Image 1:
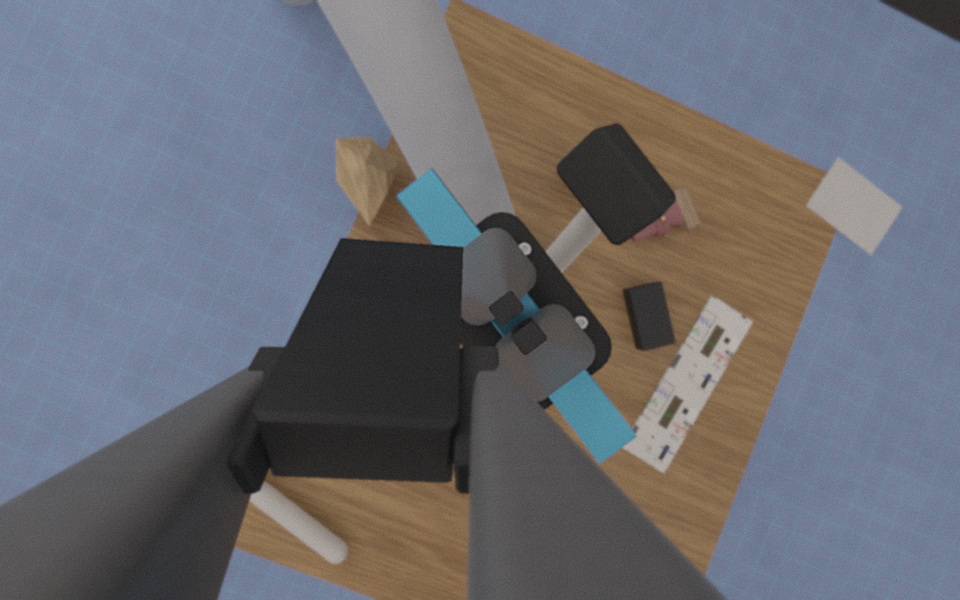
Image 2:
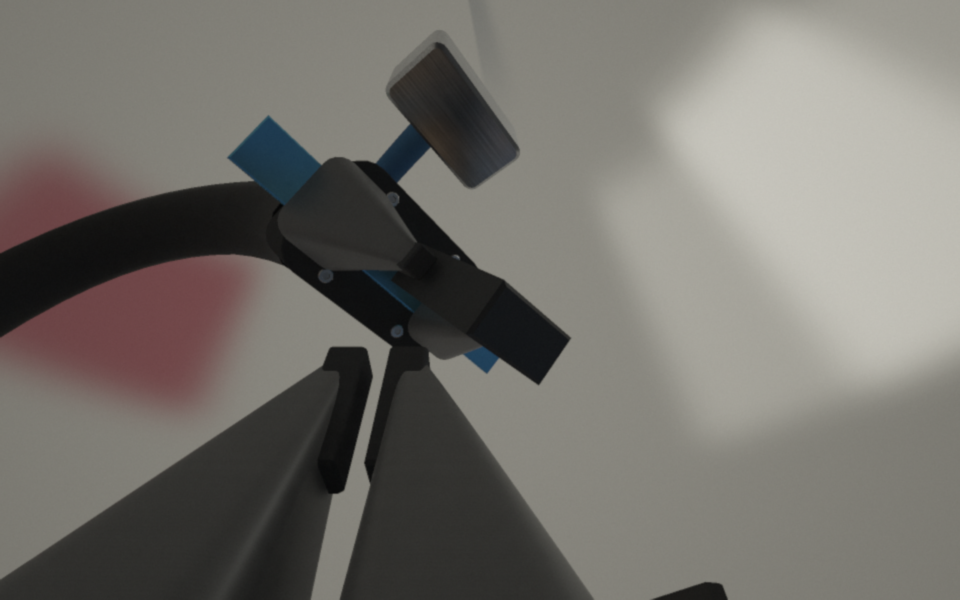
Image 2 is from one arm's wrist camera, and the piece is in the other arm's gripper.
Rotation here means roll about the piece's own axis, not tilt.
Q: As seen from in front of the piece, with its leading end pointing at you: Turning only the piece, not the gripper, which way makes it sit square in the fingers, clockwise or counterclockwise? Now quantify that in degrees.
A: clockwise, 5°

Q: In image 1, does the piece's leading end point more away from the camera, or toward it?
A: away
